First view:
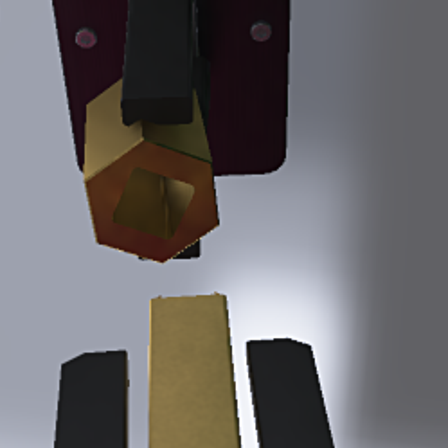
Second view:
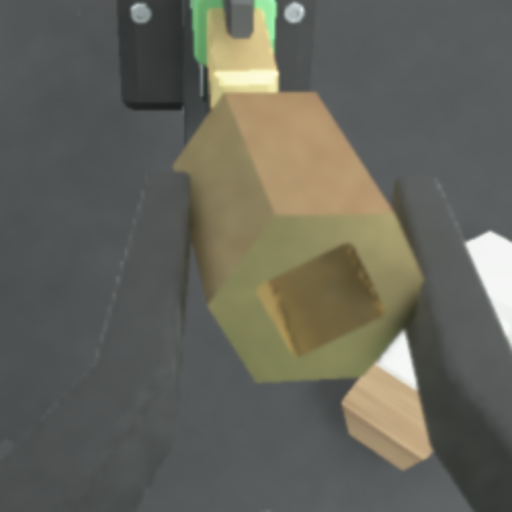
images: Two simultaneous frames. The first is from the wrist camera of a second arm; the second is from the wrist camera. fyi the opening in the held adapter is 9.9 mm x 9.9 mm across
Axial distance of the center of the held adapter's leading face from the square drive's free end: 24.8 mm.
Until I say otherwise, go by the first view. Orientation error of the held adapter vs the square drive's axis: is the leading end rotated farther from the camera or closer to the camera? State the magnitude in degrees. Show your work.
Leading end at (153, 204)
20 mm back along its center line: (147, 146)
If it were straight, that would be at (153, 133)
The difference has a component of 11.7 px farther from the camera
At about 5.09 px/mm, that's 11.7 / 5.09 = 2.3 mm
Its rear end leans asin(2.3 / 20) = 7° that way, so its leading end points closer to the camera
So: closer, 7°

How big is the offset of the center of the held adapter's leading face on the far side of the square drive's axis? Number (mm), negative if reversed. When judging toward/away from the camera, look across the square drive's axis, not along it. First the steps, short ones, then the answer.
The first view: leading end at (153, 204), square drive at (189, 316)
The second view: leading end at (262, 163), square drive at (245, 104)
Let g be the gap along the axis, d the offset away from the first view's camera, and s the offset to the right in the first view
s ≈ -4.5 mm
In the first view it looks 16.8 mm out along the axis: 0.68 g - 0.73 d - 0.02 s = 16.8
In the second view it looks 0.9 mm across the axis (right is positive): 0.99 d - 0.12 s = 0.9
Solving: g = 25.0 mm, d = 0.4 mm
So: +0.4

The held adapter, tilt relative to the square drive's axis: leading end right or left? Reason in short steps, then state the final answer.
Leading end at (153, 204)
20 mm back along its center line: (147, 146)
If it were straight, that would be at (153, 133)
The difference has a component of 6.1 px left
At about 5.99 px/mm, that's 6.1 / 5.99 = 1.0 mm
Its rear end leans asin(1.0 / 20) = 3° that way, so its leading end points right
So: right

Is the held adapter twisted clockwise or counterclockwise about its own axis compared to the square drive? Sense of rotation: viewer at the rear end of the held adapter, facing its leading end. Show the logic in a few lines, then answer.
Across its leading end, its midline runs from (87, 182) to (215, 224)
Matched to the square drive, that would run from (83, 210) to (221, 198)
So it's rolled about 26° counterclockwise
So: counterclockwise

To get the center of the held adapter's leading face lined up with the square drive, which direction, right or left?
right

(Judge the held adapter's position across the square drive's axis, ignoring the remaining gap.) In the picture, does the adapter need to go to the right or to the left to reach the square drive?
It needs to go to the right.
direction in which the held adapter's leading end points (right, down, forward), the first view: [0.11, 0.48, -0.87]
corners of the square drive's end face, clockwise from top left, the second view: (219, 80), (273, 80), (271, 128), (218, 128)
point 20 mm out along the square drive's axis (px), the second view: (256, 175)
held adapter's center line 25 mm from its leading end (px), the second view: (313, 280)
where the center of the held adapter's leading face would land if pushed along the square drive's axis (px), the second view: (247, 76)
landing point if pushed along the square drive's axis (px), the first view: (153, 319)
